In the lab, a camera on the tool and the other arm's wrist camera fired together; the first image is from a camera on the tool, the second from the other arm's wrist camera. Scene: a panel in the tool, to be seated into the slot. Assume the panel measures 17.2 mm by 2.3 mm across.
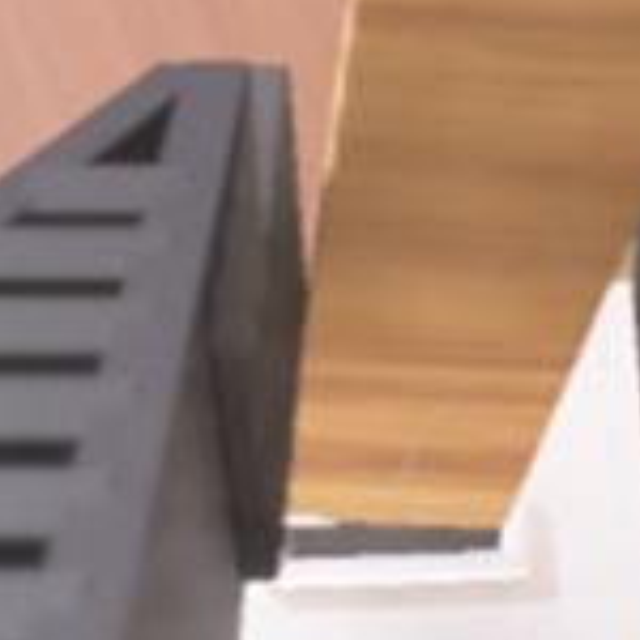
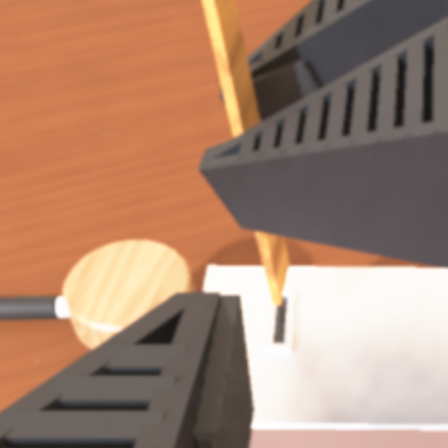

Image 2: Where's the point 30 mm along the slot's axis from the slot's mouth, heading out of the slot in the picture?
(270, 234)

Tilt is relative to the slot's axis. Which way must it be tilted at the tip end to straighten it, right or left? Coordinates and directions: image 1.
right

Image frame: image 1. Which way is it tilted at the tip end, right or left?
left

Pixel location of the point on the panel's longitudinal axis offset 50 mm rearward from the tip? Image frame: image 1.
(497, 148)

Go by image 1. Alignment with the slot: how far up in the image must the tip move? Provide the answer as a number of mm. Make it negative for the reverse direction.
1.1

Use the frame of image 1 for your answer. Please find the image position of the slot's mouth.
(394, 535)

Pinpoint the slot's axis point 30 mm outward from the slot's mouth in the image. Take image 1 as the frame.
(375, 421)

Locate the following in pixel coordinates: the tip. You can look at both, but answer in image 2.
(281, 285)

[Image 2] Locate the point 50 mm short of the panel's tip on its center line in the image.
(242, 105)

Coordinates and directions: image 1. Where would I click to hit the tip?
(393, 509)

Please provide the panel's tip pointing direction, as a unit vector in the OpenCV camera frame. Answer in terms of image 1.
[-0.15, 0.50, 0.86]

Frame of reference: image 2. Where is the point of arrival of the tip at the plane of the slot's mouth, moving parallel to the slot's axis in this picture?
(284, 316)

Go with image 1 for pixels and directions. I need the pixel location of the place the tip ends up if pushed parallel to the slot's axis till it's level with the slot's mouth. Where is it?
(399, 549)

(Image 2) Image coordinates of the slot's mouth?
(280, 317)

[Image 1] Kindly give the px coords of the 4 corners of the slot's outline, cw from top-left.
(285, 521), (503, 513), (505, 550), (285, 558)

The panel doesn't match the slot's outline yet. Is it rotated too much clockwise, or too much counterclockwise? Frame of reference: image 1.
It's rotated too much clockwise.

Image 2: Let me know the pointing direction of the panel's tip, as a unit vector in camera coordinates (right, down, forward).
[0.11, 0.73, 0.68]

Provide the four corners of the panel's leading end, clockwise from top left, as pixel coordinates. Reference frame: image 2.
(281, 265), (289, 265), (281, 305), (272, 305)

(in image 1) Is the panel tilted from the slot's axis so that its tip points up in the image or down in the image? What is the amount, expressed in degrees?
Down, 7°

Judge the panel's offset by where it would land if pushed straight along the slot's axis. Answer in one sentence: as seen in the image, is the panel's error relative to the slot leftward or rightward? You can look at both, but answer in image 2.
Its error is rightward.

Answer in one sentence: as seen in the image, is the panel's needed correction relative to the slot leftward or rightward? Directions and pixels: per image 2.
Its needed correction is leftward.
